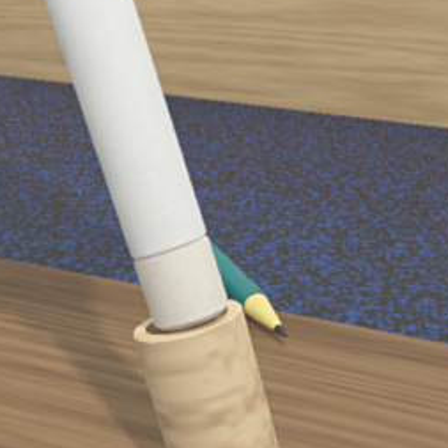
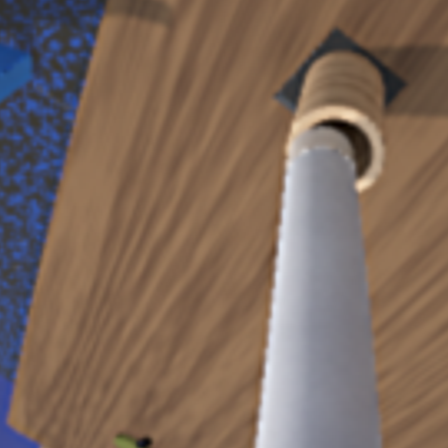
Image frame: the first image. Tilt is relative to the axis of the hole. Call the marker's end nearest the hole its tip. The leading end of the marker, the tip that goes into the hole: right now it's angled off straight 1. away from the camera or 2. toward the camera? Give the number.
2
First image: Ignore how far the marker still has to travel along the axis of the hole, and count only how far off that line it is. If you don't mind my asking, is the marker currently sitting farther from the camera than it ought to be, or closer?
closer
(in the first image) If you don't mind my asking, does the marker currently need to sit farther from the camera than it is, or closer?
farther
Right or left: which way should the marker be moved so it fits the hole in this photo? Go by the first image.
left
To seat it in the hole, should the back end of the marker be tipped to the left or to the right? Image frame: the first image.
right
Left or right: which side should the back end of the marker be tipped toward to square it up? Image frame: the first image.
Right
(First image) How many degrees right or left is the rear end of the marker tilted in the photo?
2° left.
